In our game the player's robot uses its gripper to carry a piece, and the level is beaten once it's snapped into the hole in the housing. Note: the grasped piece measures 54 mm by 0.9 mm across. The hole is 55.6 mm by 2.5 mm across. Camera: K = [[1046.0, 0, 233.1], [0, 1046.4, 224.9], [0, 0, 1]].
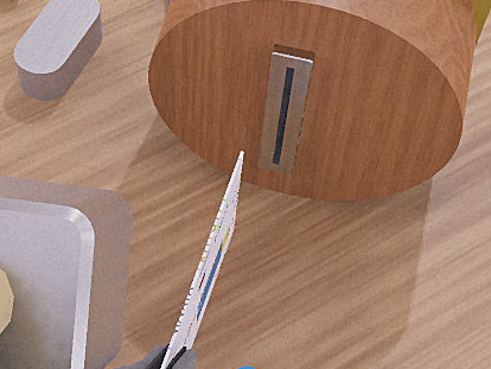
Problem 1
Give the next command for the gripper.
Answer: Tilt the piece's back end 4° to the right and 3° nearer to the camera, pivoting on its tip. Move the piece 8.3 mm to the right and 4.4 mm nearer to the camera. Then push it straight in.
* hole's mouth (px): (282, 119)
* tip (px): (237, 192)
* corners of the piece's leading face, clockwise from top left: (240, 152), (243, 153), (234, 227), (231, 226)
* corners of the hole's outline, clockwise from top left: (286, 66), (294, 68), (279, 164), (272, 163)
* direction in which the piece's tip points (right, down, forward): [0.30, -0.85, 0.44]
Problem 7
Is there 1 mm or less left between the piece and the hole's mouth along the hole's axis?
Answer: no
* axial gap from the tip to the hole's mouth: 29.8 mm
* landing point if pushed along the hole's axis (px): (257, 120)
